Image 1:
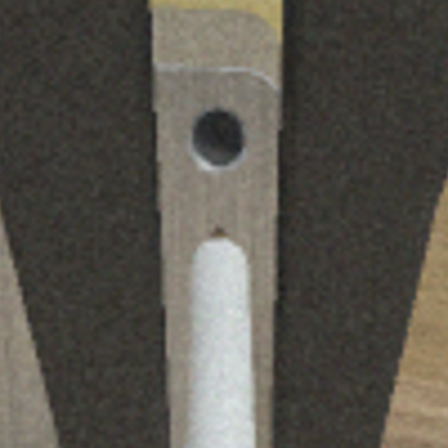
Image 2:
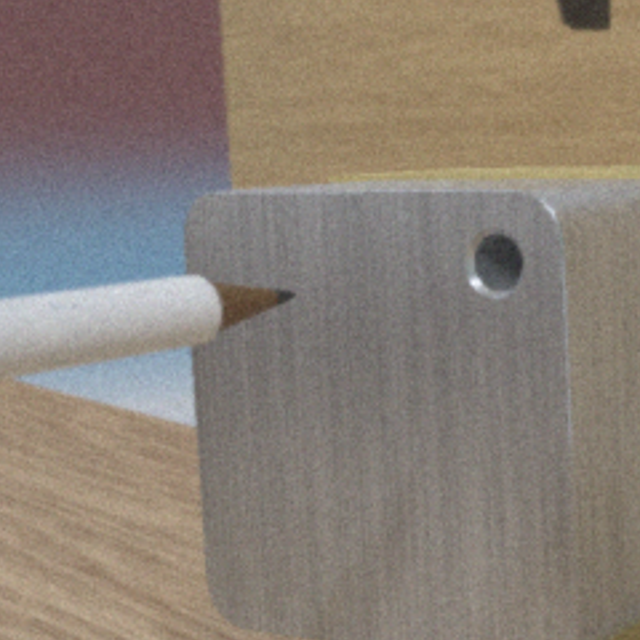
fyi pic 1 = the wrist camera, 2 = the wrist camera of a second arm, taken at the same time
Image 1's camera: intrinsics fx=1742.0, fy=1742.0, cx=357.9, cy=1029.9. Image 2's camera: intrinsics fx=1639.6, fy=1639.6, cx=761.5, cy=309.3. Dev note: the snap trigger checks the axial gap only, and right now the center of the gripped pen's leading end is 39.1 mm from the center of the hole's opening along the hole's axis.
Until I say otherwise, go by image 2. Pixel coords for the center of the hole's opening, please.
[494, 263]
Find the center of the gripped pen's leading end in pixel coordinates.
[293, 294]
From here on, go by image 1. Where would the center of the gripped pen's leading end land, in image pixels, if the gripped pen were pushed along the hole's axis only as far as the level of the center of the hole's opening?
[218, 140]
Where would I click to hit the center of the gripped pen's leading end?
[219, 228]
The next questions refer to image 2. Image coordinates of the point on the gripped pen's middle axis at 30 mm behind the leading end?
[77, 327]
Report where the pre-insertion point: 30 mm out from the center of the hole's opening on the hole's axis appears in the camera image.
[346, 286]
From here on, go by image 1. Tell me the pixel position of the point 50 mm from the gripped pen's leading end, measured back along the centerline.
[220, 378]
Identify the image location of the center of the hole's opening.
[218, 140]
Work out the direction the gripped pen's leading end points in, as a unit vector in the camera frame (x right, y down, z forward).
[-0.06, -0.68, 0.73]
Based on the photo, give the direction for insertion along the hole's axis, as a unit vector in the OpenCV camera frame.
[-0.06, -0.68, 0.73]
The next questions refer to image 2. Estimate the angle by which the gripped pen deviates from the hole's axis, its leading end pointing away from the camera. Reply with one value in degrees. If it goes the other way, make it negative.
0
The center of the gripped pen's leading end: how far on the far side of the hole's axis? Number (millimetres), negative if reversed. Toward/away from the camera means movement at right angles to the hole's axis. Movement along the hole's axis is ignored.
0.0
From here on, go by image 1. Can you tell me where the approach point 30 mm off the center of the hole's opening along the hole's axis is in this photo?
[218, 206]
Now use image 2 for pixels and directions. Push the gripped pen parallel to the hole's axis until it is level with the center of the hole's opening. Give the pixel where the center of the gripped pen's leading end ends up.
[494, 263]
